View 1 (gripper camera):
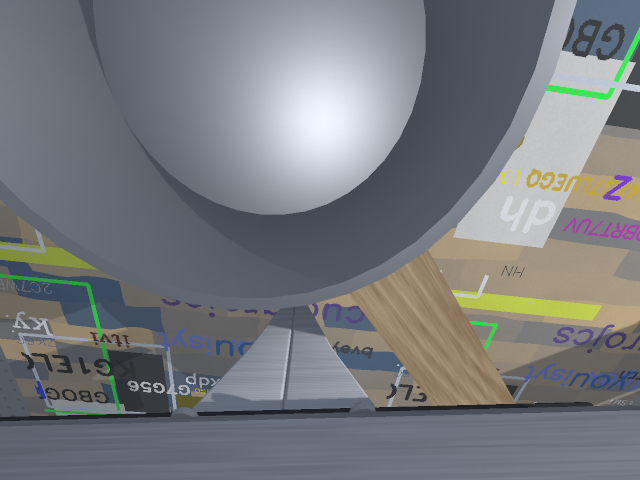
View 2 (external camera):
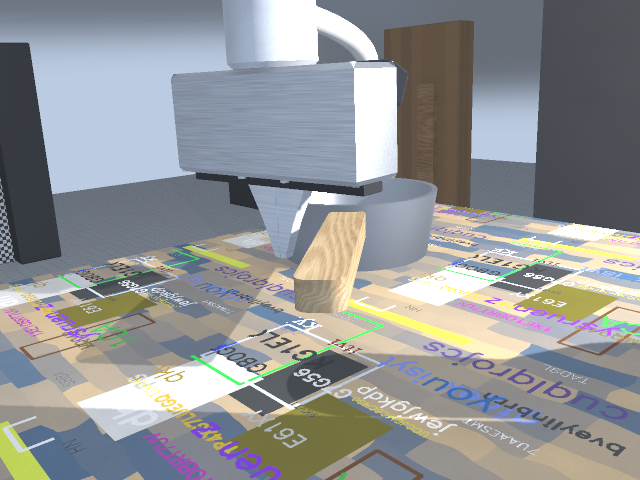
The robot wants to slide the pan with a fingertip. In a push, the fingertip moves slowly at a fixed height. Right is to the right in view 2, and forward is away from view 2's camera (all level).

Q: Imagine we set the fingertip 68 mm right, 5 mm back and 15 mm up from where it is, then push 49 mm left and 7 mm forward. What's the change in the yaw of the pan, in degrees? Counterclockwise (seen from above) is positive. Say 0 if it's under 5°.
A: -28
